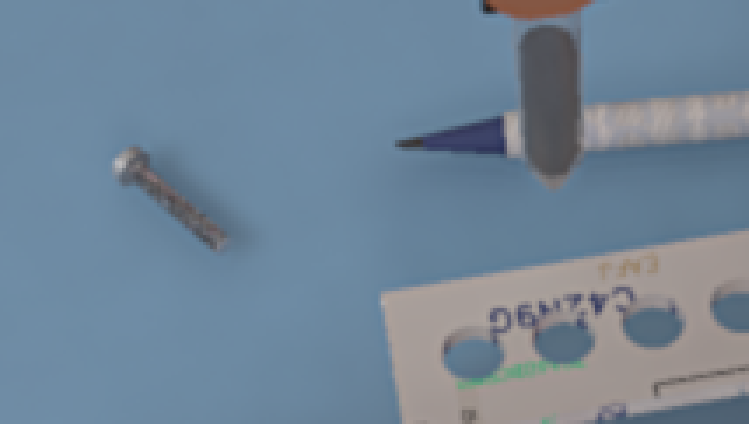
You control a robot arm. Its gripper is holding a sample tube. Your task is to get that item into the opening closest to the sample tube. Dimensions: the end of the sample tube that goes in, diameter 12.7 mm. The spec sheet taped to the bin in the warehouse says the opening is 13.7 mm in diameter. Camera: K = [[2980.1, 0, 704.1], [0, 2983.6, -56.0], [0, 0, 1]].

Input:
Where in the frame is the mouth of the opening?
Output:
(563, 337)
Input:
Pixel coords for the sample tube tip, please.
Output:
(554, 183)
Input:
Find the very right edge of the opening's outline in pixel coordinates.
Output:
(596, 335)
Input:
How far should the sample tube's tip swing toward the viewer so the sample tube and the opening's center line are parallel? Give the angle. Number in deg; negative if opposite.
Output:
0
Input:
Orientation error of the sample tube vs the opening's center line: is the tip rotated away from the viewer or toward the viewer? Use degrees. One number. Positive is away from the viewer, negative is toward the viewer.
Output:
0
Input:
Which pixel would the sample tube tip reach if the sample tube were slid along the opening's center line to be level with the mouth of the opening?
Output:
(561, 330)
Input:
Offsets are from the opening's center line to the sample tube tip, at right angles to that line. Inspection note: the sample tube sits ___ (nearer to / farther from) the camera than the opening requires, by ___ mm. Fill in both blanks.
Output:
Farther from, 1.6 mm
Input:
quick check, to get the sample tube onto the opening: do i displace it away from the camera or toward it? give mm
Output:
toward the camera, 1.6 mm
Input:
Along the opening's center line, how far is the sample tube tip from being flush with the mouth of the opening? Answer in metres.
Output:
0.0538 m
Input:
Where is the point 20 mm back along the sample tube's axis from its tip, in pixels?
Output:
(551, 123)
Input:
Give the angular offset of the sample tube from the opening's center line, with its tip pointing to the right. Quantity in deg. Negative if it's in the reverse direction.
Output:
0
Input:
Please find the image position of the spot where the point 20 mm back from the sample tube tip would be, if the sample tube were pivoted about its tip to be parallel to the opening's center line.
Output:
(551, 123)
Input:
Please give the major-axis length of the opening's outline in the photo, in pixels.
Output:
65
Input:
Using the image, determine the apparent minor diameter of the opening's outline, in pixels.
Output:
55
